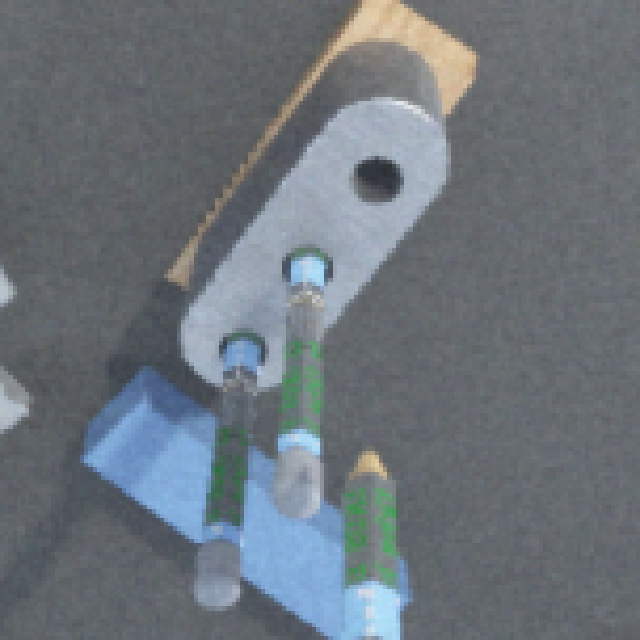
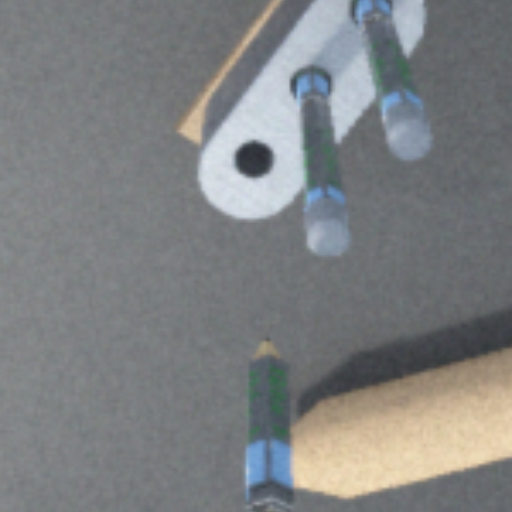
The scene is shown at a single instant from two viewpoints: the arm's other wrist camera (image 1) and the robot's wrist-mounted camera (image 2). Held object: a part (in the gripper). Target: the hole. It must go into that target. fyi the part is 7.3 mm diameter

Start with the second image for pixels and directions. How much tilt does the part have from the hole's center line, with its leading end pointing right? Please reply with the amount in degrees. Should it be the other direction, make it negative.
0

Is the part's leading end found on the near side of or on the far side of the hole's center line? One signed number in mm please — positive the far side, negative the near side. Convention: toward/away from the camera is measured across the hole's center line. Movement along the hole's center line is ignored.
-2.9

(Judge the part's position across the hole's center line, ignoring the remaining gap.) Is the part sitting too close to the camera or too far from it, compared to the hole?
Too close

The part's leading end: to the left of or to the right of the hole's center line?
Right
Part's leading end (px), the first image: (368, 447)
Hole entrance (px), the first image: (376, 180)
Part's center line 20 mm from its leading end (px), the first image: (369, 544)
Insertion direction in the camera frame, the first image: [0.03, -0.53, 0.85]
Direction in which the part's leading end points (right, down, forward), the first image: [0.04, -0.53, 0.85]
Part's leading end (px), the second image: (266, 338)
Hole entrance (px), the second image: (254, 159)
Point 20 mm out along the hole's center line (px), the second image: (254, 200)
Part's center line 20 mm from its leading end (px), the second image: (268, 411)
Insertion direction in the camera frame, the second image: [0.04, -0.48, 0.88]
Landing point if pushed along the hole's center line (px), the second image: (264, 148)
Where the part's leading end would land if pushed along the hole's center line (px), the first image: (363, 195)
